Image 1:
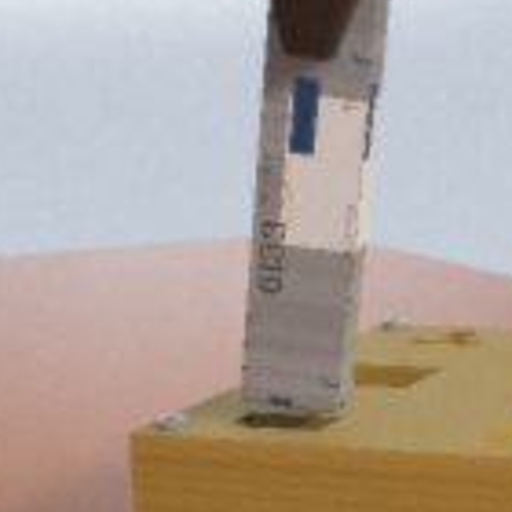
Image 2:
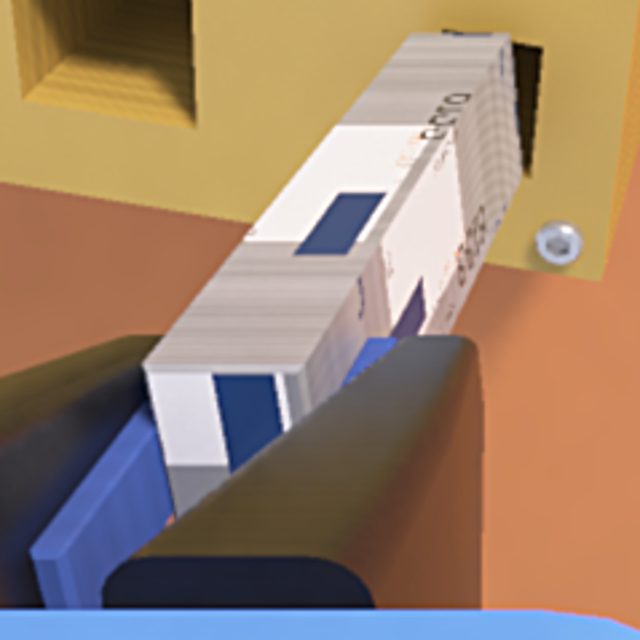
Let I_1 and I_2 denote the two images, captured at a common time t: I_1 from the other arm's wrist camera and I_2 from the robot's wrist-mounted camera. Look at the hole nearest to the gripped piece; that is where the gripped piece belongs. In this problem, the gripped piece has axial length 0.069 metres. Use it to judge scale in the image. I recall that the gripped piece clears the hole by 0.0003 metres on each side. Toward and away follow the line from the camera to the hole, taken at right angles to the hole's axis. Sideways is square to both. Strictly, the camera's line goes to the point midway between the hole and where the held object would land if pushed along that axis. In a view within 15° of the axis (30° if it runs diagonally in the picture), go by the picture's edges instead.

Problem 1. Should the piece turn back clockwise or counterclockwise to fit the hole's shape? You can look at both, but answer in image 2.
clockwise
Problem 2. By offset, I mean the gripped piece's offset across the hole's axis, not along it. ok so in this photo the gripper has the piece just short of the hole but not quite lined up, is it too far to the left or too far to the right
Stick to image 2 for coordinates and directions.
too far to the left
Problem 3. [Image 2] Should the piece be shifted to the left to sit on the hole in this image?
No
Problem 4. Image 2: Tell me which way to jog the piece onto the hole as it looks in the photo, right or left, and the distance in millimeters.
Right, 1.9 millimeters
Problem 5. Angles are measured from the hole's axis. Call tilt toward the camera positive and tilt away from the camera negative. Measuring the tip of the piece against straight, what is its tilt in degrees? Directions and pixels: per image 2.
-8°
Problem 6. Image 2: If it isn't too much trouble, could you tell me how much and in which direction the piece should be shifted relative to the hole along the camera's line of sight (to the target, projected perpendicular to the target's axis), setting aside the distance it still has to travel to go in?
1.3 mm away from the camera
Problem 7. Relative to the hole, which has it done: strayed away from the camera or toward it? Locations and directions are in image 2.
toward
